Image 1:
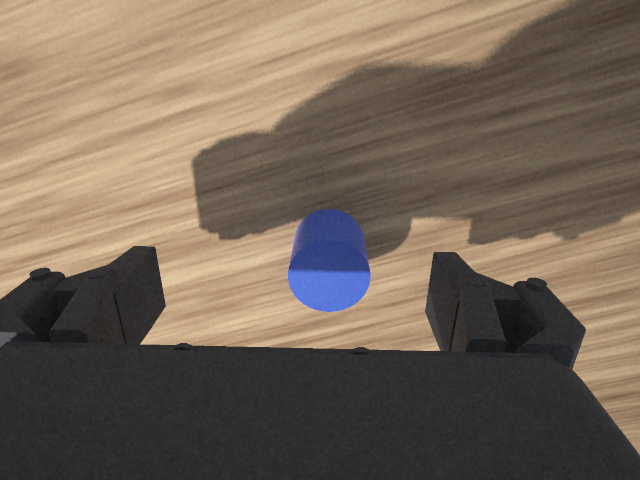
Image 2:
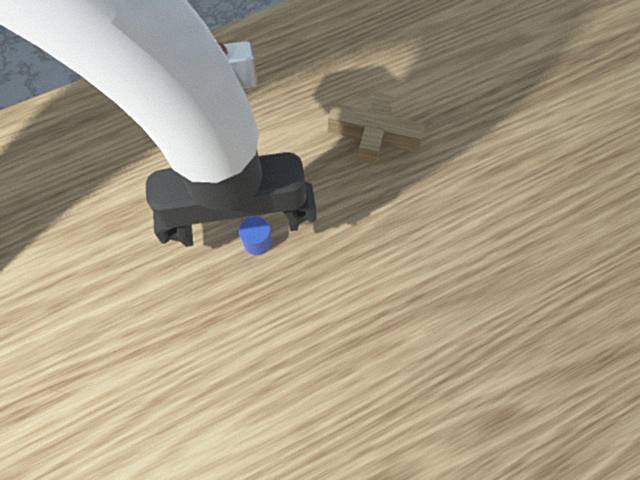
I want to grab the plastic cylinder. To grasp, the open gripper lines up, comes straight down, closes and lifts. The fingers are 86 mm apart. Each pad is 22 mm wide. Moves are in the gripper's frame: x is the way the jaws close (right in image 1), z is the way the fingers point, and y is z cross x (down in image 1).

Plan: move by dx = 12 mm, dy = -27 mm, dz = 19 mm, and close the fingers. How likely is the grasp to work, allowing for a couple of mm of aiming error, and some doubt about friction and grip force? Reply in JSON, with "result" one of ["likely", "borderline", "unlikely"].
{"result": "unlikely"}

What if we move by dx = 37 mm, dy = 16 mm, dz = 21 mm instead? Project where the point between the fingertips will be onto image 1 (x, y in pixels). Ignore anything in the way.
(397, 291)

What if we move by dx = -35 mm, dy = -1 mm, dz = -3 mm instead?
(181, 281)

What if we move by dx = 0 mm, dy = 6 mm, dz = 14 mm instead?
(297, 274)
